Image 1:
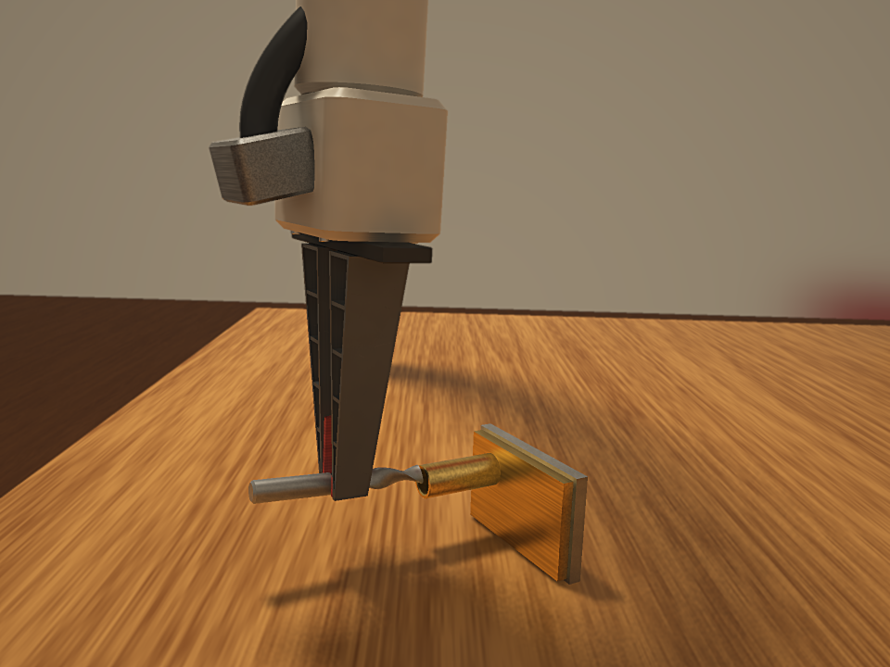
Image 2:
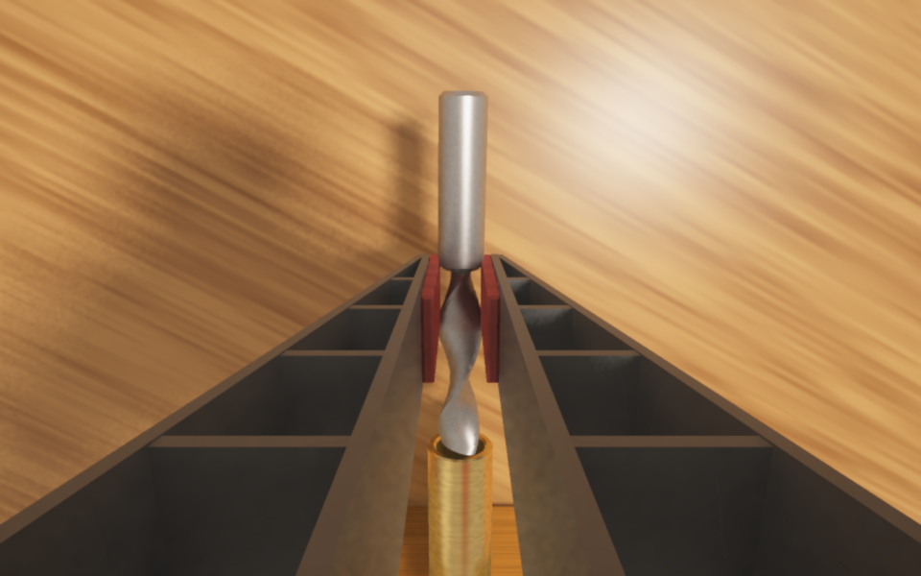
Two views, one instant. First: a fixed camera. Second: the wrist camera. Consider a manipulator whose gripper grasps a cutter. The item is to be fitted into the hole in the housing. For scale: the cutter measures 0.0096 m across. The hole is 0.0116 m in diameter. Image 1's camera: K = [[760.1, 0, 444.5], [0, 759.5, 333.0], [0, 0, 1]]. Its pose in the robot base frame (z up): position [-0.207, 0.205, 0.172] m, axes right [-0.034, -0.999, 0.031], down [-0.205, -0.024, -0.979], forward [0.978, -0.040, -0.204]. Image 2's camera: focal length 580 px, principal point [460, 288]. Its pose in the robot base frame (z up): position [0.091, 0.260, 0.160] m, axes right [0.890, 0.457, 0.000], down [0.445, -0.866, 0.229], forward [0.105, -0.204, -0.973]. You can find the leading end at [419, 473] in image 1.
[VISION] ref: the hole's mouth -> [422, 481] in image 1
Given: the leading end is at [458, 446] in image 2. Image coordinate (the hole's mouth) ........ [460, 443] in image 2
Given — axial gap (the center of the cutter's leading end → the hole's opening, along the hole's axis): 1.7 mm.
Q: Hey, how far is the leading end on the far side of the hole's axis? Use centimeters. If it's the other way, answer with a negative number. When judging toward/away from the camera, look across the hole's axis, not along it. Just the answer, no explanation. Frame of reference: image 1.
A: -0.23
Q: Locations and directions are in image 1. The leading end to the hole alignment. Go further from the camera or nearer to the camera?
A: Further
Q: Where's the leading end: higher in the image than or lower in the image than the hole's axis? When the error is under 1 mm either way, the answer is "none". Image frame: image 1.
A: Higher
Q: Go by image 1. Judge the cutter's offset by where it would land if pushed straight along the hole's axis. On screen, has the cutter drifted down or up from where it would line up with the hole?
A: Up
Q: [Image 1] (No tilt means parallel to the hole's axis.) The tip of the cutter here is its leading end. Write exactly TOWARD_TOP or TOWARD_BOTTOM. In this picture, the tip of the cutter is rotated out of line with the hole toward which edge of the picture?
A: TOWARD_BOTTOM
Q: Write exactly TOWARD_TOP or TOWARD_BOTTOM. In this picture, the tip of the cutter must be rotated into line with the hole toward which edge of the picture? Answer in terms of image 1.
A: TOWARD_TOP
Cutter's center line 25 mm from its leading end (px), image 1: [369, 479]
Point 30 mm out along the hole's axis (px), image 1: [362, 493]
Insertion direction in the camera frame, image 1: [0.87, -0.07, 0.48]
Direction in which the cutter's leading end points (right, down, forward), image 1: [0.88, -0.01, 0.48]
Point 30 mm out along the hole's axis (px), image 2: [460, 323]
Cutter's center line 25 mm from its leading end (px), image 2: [459, 345]
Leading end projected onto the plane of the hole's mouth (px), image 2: [458, 453]
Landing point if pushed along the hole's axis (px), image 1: [422, 473]
